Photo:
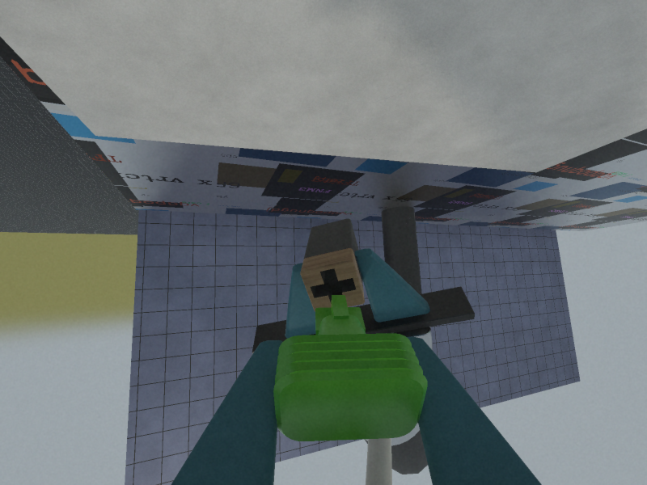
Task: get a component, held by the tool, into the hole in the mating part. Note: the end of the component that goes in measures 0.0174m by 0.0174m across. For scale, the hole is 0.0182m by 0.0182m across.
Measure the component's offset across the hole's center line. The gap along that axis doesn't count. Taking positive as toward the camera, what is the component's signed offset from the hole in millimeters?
-5 mm
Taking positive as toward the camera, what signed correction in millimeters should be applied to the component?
+5 mm
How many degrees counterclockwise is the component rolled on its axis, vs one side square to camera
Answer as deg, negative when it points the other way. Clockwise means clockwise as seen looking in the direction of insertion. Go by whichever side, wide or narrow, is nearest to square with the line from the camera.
-7.9
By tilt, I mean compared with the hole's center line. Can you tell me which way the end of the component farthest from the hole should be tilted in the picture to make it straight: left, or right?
Left
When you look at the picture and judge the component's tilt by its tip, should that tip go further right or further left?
The tip should go further right.
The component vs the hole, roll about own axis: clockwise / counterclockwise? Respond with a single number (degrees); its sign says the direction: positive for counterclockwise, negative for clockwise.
-16.9
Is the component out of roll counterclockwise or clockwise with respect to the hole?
Clockwise
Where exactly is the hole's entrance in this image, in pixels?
(333, 288)
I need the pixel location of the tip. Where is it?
(337, 312)
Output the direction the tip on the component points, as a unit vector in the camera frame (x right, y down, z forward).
[-0.04, -0.43, 0.90]
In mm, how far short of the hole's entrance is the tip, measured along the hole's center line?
9 mm
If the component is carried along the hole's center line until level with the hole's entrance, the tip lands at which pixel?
(337, 298)
